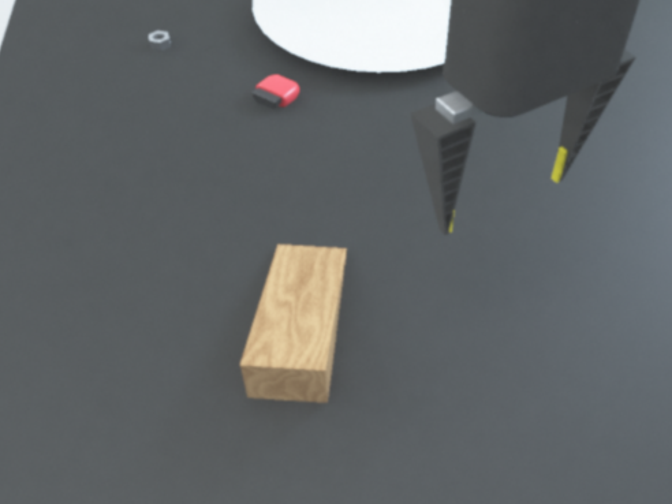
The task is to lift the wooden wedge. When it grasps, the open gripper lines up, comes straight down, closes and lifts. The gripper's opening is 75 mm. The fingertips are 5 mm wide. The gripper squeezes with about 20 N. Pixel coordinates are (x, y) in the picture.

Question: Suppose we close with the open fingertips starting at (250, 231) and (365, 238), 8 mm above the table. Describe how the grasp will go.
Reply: The fingers miss it, and close on air.
